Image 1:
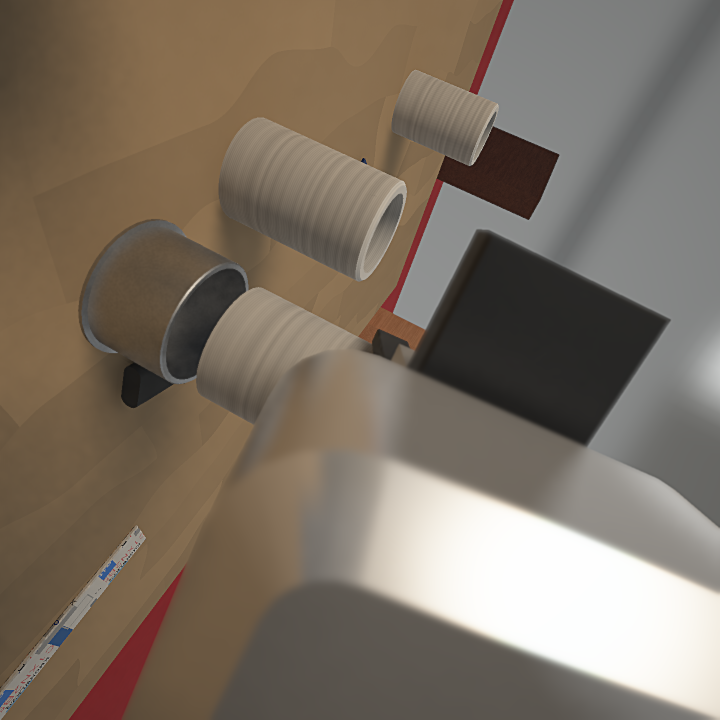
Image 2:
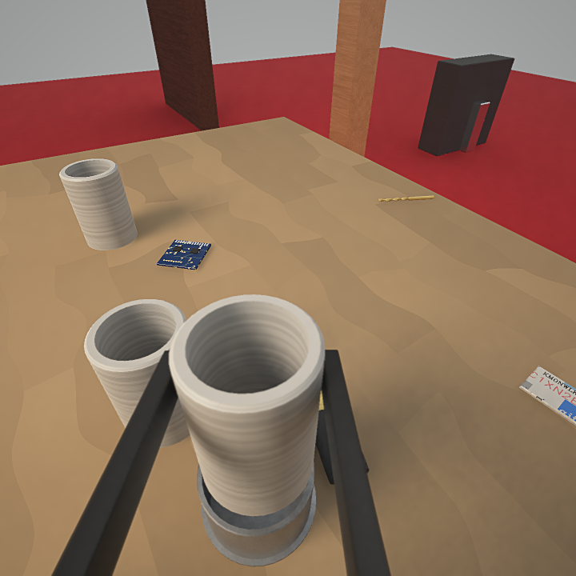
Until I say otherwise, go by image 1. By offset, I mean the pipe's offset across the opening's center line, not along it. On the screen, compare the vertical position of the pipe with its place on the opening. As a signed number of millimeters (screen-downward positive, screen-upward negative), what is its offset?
+1 mm

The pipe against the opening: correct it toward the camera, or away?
toward the camera

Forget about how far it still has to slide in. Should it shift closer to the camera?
Yes

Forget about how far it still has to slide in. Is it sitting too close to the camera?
No
